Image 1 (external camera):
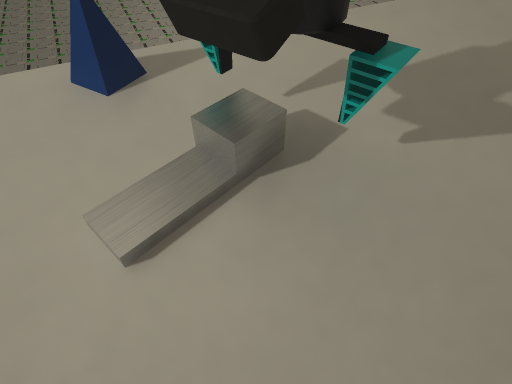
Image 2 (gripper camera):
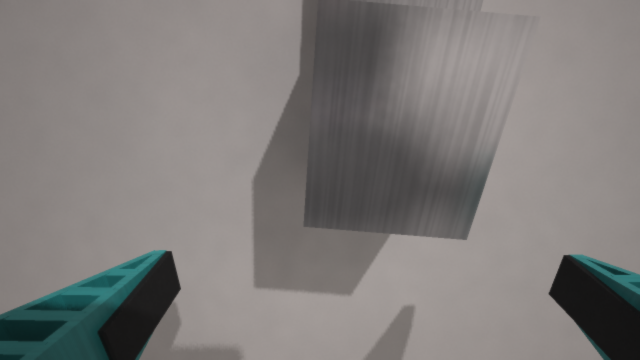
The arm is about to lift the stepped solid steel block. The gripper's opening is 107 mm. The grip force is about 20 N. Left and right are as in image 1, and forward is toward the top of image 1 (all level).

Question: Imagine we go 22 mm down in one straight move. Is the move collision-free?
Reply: Yes
